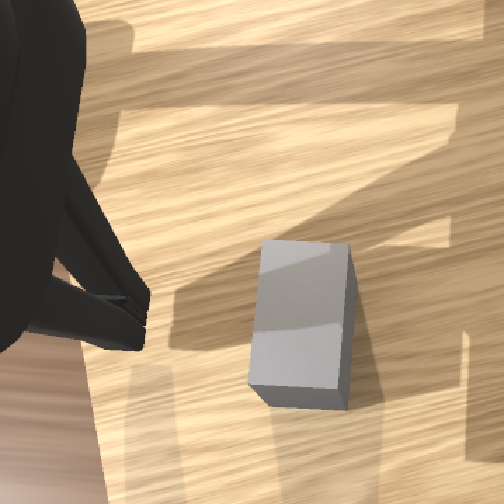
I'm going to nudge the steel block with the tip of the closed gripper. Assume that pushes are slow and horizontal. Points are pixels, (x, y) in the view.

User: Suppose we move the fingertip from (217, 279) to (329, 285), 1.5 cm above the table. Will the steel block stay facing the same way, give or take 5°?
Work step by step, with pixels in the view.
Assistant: In the view, it goes mostly right.
The center of mass is at (307, 329). Projected to the push's height, it's at (308, 333).
The push's line passes above the center of mass.
Pushing right, above the center of mass, turns it clockwise.
Answer: No.
